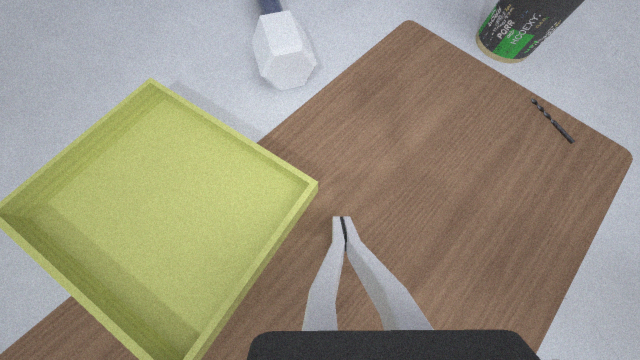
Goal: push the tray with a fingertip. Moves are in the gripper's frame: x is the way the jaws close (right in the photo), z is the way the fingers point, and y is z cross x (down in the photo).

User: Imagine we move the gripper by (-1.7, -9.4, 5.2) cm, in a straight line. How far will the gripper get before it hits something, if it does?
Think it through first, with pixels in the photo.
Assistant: Path of the gripper's tip: (341, 224) to (316, 76)
Height above the table: 1.2 cm to 3.1 cm
Nothing is in the way.
Answer: All the way
